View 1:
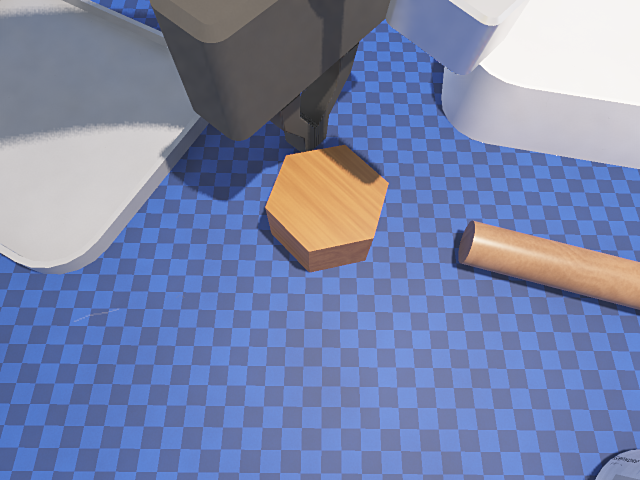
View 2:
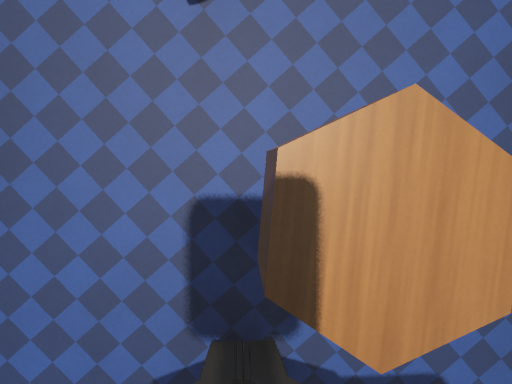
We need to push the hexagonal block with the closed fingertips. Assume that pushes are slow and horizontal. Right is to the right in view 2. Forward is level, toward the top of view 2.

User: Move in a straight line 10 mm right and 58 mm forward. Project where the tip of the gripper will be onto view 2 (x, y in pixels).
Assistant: [273, 200]

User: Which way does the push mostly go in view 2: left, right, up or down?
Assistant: up

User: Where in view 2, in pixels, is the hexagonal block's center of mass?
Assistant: [372, 221]

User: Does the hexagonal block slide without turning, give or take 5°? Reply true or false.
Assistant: false
